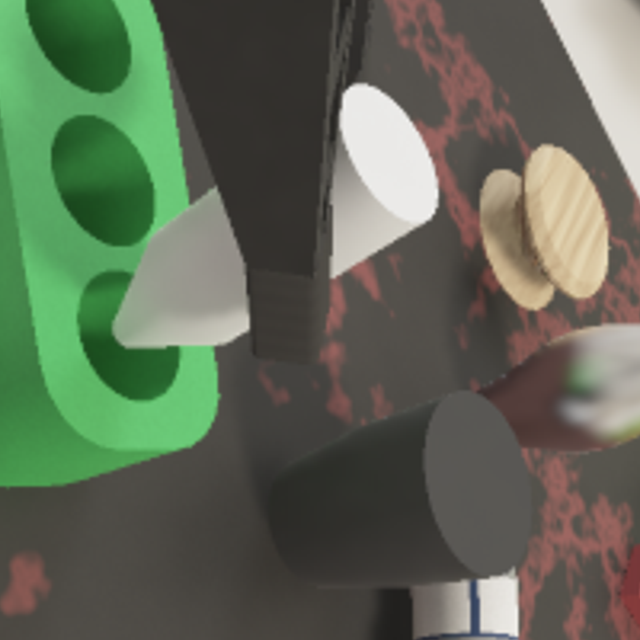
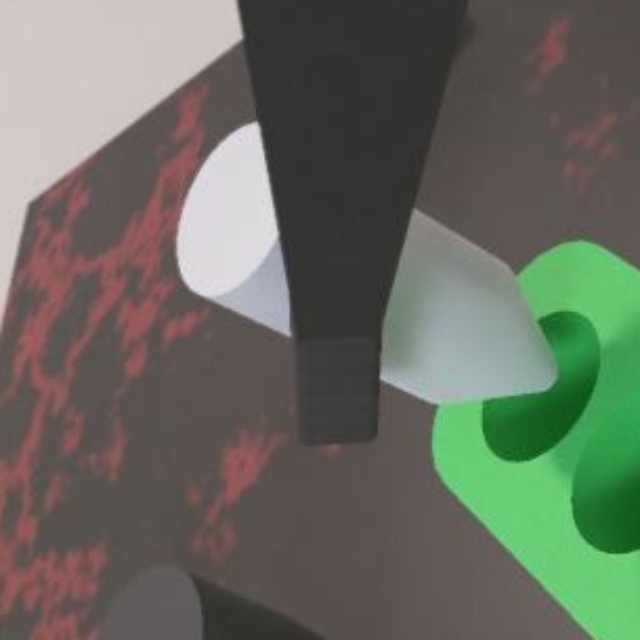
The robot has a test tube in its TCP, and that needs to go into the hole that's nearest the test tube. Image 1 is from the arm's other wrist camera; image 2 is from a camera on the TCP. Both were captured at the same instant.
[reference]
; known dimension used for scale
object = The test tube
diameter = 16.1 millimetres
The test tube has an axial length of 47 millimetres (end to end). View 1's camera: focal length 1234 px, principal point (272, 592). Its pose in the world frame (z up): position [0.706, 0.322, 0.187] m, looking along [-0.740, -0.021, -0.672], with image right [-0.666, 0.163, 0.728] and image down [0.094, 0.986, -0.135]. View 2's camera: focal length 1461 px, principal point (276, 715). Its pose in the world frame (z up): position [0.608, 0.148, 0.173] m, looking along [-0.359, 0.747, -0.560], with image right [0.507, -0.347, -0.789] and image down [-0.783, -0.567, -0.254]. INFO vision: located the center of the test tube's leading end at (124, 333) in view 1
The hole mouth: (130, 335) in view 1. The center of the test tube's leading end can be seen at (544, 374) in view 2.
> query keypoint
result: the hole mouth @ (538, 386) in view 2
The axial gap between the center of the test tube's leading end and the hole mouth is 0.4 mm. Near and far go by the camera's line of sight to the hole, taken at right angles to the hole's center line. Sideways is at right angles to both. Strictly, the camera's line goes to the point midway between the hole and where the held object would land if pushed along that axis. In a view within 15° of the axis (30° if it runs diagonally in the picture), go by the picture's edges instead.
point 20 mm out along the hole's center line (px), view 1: (236, 291)
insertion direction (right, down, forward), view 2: [0.79, 0.25, 0.56]
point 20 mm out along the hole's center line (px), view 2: (407, 314)
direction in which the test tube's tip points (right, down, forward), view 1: [-0.70, 0.28, 0.66]

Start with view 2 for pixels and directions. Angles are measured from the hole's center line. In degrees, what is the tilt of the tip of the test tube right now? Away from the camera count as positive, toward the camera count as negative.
+8°

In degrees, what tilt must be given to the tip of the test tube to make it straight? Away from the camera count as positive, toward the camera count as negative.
-8°

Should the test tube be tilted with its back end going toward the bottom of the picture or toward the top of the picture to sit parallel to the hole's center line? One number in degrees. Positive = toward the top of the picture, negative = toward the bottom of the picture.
1
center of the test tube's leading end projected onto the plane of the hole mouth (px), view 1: (122, 334)
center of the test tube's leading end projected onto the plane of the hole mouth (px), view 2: (546, 375)
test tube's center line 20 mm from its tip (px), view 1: (225, 265)

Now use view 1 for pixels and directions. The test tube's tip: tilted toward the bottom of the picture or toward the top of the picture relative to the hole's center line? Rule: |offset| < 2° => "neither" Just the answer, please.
down

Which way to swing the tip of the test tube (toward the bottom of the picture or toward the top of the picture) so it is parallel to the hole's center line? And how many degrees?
8° up
